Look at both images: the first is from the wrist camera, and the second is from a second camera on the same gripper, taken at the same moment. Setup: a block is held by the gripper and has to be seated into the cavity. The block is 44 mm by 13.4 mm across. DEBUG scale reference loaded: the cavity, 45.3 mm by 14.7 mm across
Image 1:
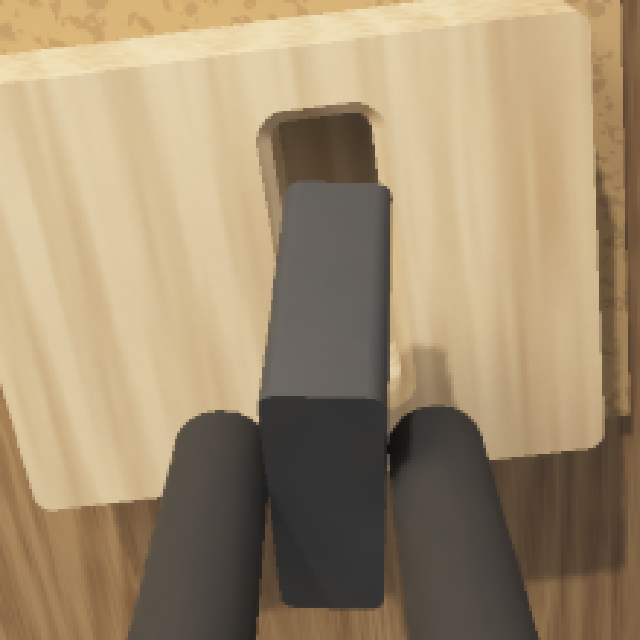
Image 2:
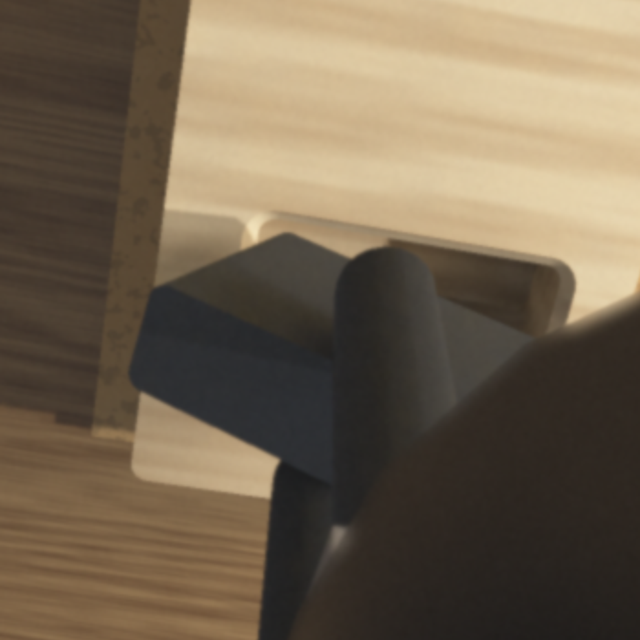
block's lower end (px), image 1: [341, 306]
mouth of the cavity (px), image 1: [339, 269]
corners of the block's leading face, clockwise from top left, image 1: [283, 181], [392, 183], [388, 407], [301, 405]
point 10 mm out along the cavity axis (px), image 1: [340, 295]
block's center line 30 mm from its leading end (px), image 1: [329, 487]
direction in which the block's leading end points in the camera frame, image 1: [0.04, -0.73, 0.69]
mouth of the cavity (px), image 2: [405, 293]
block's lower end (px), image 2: [406, 333]
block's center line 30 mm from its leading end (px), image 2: [324, 401]
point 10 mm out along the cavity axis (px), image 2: [408, 322]
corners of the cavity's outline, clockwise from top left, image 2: [259, 220], [566, 272], [542, 361], [244, 313]
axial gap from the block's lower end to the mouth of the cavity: 13.2 mm
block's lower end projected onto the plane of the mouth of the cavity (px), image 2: [402, 293]
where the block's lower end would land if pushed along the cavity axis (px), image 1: [341, 271]
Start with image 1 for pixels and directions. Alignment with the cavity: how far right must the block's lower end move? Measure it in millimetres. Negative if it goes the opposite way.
-0.2
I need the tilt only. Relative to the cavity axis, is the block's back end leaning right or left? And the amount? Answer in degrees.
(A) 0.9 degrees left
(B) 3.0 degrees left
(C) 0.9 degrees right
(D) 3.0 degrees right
B
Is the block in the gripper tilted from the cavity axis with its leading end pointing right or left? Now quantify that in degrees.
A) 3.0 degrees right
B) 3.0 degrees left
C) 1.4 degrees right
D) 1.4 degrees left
A
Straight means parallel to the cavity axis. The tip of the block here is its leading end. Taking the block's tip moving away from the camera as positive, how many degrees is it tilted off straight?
-22.7°
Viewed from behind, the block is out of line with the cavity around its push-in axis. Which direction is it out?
Clockwise
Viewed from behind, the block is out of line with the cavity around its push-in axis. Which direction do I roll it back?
Counterclockwise
